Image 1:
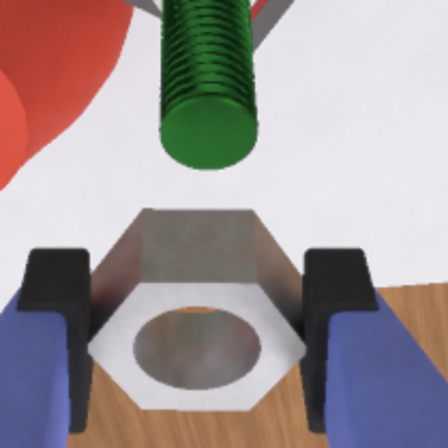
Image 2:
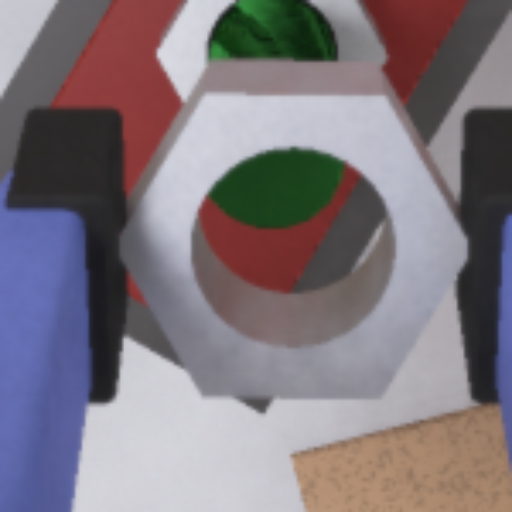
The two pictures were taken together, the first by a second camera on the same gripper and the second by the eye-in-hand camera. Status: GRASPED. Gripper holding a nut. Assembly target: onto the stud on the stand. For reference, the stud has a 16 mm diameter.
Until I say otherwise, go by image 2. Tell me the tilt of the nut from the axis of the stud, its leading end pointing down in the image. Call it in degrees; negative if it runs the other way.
0

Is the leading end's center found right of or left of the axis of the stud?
Right

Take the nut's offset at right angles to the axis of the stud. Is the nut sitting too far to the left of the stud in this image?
No

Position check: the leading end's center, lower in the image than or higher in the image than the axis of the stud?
Higher

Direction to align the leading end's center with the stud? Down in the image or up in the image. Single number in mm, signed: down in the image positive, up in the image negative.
2.9

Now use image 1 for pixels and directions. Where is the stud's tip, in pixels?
(208, 136)

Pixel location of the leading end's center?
(196, 273)

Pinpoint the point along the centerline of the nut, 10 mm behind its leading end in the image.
(196, 328)

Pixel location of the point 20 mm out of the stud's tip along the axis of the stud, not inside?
(210, 228)

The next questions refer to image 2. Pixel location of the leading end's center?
(292, 201)

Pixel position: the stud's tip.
(270, 157)

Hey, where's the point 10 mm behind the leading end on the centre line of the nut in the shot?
(293, 234)

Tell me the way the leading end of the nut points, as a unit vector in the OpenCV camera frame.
[0.00, -0.10, 1.00]

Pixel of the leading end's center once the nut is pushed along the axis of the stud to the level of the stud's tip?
(290, 129)

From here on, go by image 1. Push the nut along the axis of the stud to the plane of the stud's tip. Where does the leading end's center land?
(195, 150)

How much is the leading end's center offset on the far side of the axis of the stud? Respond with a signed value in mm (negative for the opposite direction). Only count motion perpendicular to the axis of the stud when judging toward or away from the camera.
2.9

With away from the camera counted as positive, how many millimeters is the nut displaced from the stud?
2.9 mm
